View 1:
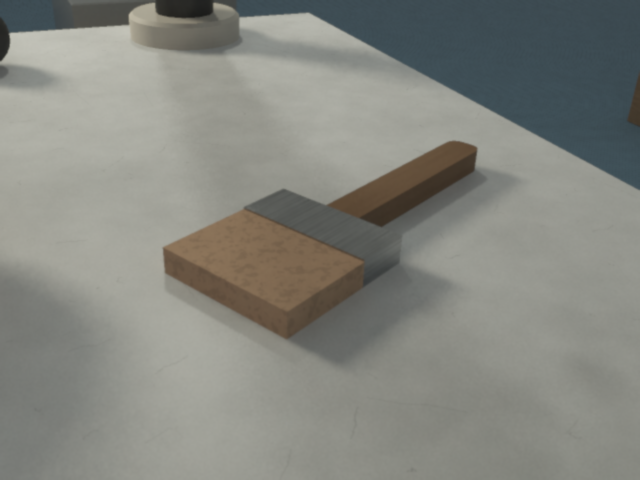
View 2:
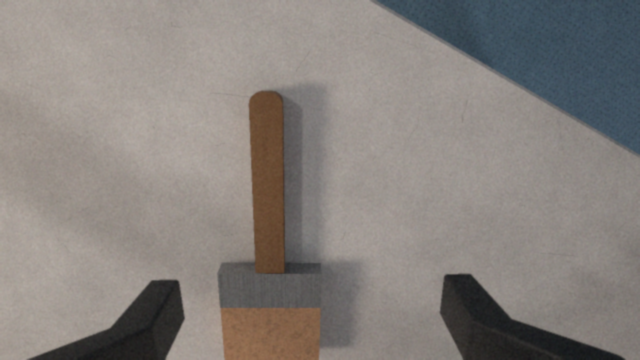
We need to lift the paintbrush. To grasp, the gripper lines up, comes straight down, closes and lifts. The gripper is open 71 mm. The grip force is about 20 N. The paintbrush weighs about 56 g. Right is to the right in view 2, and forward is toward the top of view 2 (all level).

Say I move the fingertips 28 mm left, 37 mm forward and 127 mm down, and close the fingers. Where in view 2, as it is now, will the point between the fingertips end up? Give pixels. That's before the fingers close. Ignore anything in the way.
(261, 101)

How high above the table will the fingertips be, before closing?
2 mm

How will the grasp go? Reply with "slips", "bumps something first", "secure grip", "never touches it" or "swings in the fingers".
secure grip

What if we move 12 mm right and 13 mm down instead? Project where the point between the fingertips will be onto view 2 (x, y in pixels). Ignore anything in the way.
(351, 271)

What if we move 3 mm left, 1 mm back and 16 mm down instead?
(301, 267)

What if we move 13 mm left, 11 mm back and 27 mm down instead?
(275, 276)

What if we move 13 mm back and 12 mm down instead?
(312, 307)
